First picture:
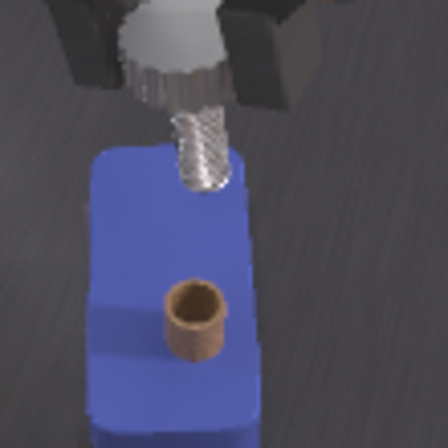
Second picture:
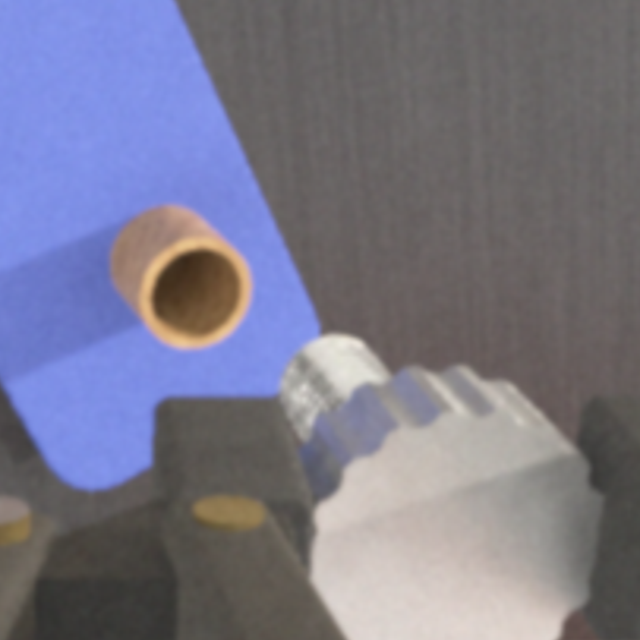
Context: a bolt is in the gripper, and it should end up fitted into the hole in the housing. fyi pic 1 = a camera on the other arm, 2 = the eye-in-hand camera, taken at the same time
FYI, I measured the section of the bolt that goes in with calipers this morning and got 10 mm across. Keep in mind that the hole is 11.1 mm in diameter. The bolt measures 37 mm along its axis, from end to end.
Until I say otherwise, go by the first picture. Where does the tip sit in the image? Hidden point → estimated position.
(205, 176)
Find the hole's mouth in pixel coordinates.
(194, 303)
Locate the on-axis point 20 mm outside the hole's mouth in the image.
(194, 248)
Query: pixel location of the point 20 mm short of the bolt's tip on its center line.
(194, 101)
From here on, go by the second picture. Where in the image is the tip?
(328, 382)
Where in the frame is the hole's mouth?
(196, 294)
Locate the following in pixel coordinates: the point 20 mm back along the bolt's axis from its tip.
(389, 465)
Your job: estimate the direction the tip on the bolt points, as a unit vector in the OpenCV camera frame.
[-0.13, -0.43, 0.90]
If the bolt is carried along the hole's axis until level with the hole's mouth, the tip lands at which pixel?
(202, 258)
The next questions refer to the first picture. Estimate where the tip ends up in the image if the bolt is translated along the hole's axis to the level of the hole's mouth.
(205, 290)
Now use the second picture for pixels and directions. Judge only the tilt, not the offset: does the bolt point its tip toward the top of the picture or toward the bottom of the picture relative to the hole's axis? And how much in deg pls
Down, 1.2°
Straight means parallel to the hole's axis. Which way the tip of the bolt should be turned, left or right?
It should be turned to the left.
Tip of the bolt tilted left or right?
Right
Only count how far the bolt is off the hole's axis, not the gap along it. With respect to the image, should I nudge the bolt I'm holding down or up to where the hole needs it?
down
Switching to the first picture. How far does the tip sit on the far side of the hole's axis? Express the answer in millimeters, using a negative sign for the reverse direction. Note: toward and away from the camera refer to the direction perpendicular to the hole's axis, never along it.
3.6
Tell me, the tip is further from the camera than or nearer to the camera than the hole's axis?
Further
